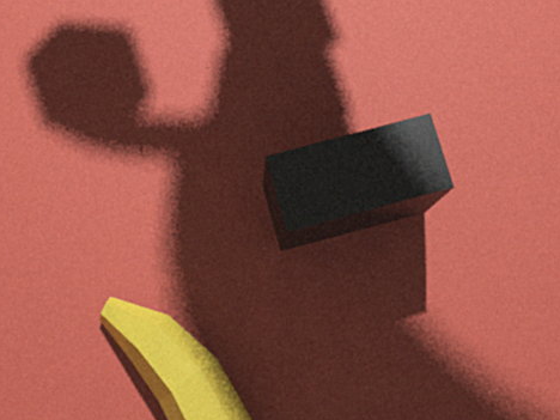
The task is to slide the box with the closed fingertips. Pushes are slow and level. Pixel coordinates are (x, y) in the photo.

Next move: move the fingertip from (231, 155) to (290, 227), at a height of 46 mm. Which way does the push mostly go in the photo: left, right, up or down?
down

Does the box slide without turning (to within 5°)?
No
